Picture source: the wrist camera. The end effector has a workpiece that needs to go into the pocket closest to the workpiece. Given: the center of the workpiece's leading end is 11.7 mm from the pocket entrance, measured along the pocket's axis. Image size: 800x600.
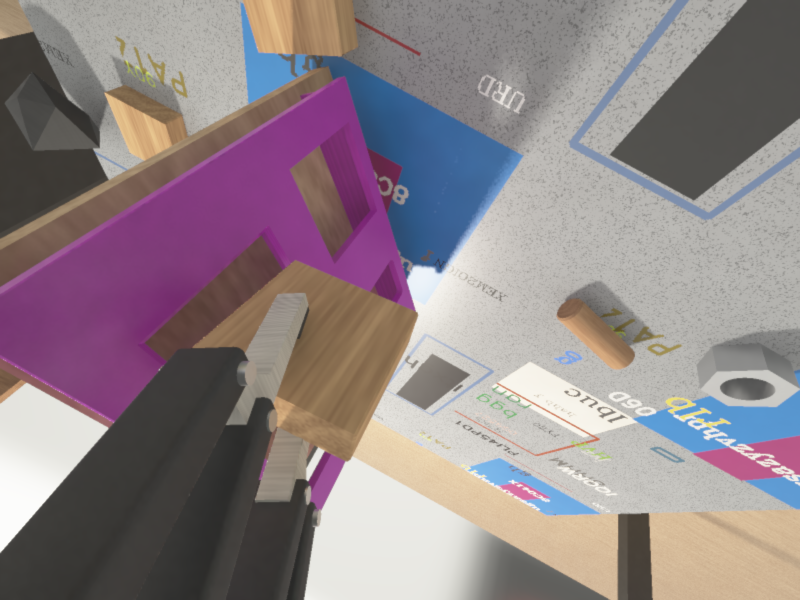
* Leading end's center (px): (251, 316)
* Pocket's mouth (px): (236, 303)
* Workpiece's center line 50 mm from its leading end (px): (379, 375)
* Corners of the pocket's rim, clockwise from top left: (148, 344), (268, 232), (294, 276), (199, 386)
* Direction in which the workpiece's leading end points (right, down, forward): [-0.91, -0.39, 0.14]
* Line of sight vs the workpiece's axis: 62°
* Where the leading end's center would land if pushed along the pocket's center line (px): (228, 311)
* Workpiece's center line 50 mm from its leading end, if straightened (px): (372, 340)
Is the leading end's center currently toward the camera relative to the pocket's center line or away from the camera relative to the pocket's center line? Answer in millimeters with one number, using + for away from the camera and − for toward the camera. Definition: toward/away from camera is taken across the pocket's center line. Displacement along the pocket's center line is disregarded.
-2.2
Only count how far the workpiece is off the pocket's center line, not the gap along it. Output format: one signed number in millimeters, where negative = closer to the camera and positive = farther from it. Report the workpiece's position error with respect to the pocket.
-2.2
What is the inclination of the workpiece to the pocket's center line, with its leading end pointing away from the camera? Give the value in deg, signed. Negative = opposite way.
-20
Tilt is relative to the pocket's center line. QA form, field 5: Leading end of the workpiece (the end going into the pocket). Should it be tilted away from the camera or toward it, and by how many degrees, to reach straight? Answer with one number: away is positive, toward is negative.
20°
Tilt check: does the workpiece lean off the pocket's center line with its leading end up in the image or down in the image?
Up
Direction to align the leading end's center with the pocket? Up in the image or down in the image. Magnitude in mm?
Up, 3.3 mm
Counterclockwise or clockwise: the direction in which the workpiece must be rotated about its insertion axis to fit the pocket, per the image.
counterclockwise
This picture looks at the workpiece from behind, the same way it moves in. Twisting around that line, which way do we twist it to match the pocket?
Counterclockwise.
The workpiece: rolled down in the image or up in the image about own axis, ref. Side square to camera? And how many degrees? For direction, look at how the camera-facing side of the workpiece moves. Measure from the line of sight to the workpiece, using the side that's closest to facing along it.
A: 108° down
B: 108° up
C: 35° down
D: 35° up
D
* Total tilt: 23°
